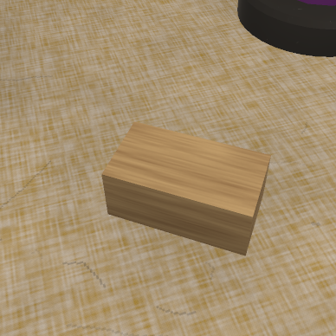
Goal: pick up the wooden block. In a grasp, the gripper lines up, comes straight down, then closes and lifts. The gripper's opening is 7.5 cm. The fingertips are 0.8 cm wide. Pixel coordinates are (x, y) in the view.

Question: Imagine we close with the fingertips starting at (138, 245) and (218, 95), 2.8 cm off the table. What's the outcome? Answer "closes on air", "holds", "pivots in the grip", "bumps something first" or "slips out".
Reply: closes on air
